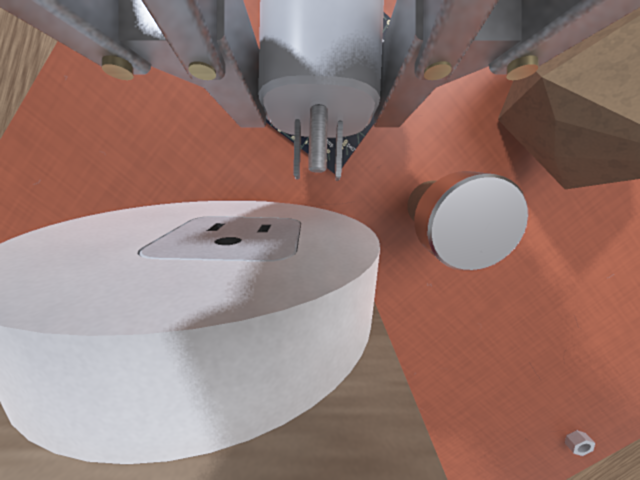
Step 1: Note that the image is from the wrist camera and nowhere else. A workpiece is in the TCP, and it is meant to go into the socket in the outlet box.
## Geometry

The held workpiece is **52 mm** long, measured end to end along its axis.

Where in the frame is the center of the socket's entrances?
[235, 233]

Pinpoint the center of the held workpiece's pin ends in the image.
[317, 175]

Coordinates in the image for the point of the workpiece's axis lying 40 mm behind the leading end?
[321, 32]

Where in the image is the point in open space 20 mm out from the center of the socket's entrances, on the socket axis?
[229, 148]

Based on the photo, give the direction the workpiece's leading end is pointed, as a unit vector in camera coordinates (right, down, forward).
[-0.03, 1.00, 0.05]

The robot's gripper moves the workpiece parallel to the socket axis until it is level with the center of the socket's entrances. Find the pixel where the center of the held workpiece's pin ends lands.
[315, 220]

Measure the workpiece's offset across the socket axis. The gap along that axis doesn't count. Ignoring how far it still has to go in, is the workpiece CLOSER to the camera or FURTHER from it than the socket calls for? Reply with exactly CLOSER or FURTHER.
FURTHER

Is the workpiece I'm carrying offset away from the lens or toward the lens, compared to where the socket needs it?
It's offset away from the lens.

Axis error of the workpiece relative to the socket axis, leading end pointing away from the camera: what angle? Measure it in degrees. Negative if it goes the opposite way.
-16

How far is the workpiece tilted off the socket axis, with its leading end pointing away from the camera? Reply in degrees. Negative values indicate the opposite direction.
-16

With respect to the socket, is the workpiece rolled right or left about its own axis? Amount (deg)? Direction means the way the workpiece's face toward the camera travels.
Left, 2°
